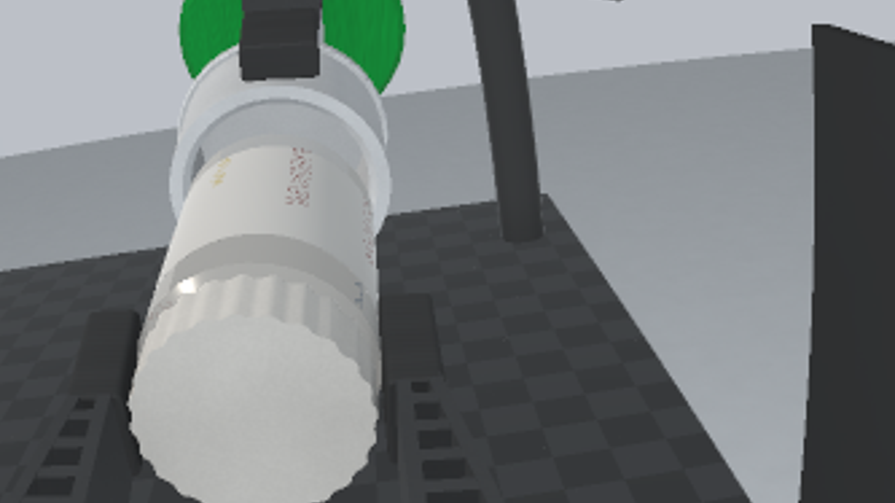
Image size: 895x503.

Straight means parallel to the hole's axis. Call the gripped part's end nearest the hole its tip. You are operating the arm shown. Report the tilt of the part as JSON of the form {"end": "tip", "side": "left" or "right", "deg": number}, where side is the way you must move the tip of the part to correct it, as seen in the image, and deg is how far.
{"end": "tip", "side": "left", "deg": 2}
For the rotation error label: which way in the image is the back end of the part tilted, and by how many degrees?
Left, 2°
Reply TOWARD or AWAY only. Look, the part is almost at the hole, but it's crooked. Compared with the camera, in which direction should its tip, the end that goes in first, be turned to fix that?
TOWARD
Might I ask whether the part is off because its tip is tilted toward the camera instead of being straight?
No
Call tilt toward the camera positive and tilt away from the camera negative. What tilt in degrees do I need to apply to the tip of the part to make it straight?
+2°
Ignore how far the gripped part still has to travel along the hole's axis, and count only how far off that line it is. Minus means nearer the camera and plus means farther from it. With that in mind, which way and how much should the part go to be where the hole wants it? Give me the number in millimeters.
+5 mm
